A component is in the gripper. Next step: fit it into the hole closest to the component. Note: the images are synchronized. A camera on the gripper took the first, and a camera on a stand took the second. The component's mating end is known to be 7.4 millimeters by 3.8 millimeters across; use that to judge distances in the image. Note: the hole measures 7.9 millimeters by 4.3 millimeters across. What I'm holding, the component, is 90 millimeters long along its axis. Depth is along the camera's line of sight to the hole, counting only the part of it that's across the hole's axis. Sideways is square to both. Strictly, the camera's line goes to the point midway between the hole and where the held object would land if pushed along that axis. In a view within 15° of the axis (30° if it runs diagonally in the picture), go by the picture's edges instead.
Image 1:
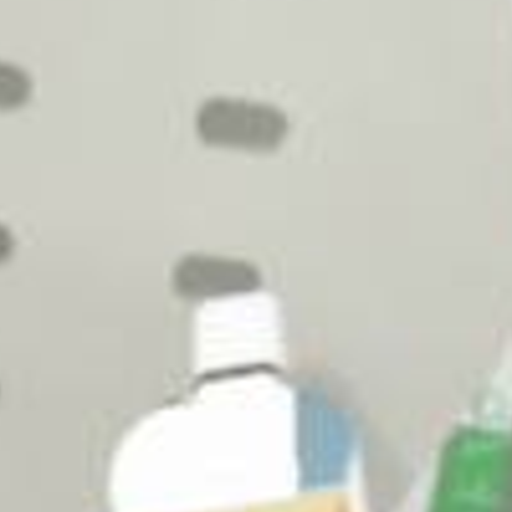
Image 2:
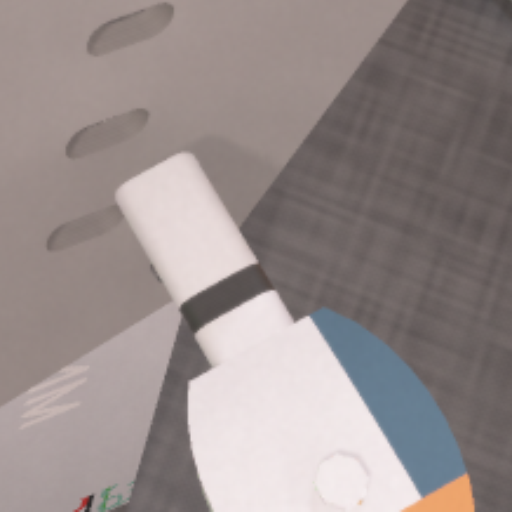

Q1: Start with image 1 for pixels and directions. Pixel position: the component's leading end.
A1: (238, 317)

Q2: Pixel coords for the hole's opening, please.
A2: (217, 281)

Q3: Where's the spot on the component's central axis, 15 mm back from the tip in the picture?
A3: (239, 411)

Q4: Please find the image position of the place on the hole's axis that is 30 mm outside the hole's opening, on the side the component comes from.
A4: (214, 413)

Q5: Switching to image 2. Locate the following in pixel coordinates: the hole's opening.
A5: (107, 133)

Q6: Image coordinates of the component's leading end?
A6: (152, 174)

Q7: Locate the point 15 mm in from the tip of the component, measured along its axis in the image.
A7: (246, 333)

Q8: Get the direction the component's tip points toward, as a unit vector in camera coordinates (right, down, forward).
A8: [-0.44, -0.77, 0.46]

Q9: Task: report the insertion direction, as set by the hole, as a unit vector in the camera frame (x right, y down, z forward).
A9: [-0.43, -0.67, 0.60]

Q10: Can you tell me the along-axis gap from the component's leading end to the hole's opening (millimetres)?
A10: 4.3

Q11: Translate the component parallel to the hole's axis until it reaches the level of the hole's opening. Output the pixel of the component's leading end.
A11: (126, 135)

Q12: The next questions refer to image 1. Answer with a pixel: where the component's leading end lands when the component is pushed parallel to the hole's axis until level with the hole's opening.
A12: (238, 299)

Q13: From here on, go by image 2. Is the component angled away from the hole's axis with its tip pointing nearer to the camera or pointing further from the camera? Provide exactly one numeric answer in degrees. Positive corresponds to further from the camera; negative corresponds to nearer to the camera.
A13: -9.6

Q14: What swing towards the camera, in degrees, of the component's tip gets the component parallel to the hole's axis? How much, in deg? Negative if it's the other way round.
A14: -9.6

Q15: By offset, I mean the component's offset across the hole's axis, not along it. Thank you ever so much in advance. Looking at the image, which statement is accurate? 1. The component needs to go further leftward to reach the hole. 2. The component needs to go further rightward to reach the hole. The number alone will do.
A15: 1

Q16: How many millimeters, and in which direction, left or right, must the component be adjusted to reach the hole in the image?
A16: 1.3 mm, left

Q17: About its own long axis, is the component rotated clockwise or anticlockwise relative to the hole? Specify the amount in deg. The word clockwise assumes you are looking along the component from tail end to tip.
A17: 19.5° anticlockwise

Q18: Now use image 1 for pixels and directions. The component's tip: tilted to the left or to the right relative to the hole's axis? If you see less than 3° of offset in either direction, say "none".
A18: none
